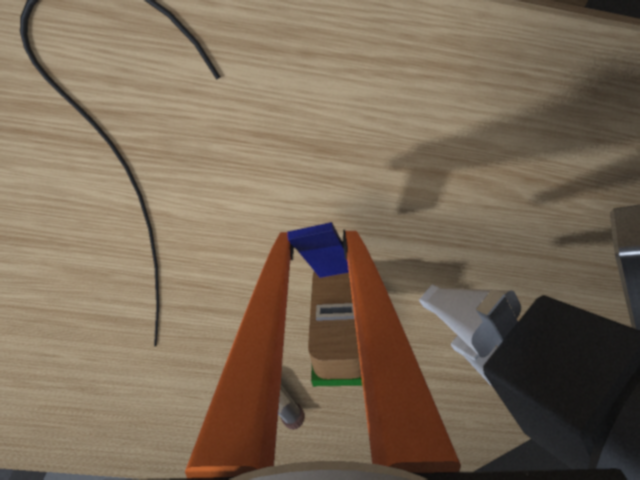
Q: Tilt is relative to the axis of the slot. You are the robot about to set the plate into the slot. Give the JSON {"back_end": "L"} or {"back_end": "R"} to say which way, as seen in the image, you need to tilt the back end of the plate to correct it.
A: {"back_end": "R"}
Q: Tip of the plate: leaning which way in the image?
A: Right
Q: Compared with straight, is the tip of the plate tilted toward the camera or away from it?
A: The tip is tilted 19° away from the camera.
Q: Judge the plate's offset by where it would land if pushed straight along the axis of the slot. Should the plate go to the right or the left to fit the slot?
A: It should go to the left.
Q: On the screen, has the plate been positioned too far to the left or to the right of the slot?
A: It has been positioned too far to the right.
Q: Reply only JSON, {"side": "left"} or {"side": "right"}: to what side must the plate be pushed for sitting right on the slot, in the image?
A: {"side": "left"}
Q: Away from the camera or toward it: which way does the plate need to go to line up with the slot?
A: away
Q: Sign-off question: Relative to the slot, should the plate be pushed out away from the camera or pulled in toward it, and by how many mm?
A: Out away from the camera, 6 mm
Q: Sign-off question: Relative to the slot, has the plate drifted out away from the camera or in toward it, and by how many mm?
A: In toward the camera, 6 mm
